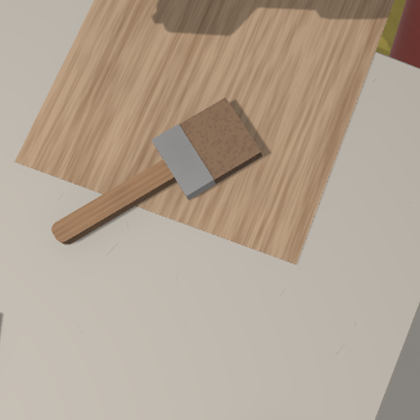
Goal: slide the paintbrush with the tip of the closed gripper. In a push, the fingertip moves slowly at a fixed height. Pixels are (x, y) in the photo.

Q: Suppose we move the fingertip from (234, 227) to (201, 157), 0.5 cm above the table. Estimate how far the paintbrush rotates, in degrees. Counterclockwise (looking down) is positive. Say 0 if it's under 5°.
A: 14
